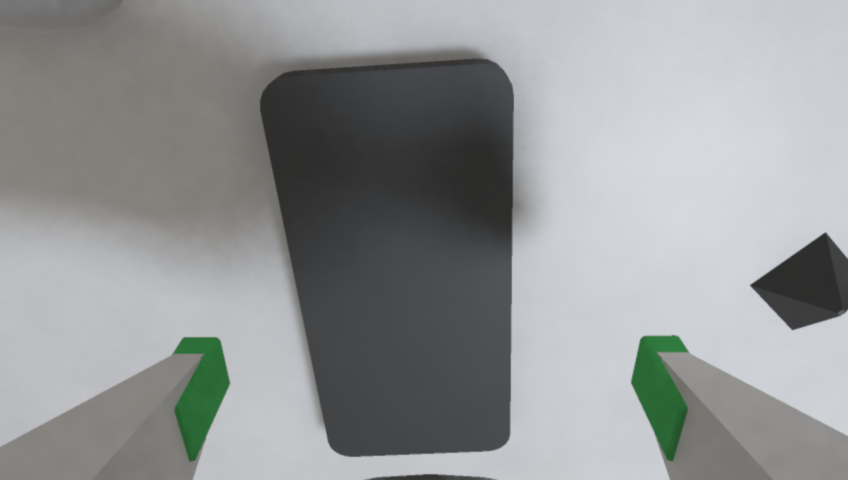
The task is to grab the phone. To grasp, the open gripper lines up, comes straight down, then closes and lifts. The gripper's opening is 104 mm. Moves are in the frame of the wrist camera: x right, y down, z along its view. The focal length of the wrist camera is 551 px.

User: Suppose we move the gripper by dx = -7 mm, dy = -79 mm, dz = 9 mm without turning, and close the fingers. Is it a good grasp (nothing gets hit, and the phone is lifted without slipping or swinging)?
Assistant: No.

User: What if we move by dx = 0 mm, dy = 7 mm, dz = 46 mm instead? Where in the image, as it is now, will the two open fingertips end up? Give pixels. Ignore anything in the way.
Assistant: [275, 351] and [582, 350]

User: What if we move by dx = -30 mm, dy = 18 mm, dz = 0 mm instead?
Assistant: [107, 433] and [514, 432]

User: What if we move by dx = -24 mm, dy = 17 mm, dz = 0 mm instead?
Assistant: [133, 427] and [541, 426]

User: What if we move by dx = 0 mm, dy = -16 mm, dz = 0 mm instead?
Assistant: [226, 297] and [634, 296]

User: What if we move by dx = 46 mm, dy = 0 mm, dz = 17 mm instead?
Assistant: [407, 348] and [773, 347]

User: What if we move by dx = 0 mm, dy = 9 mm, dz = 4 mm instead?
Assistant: [231, 393] and [629, 392]
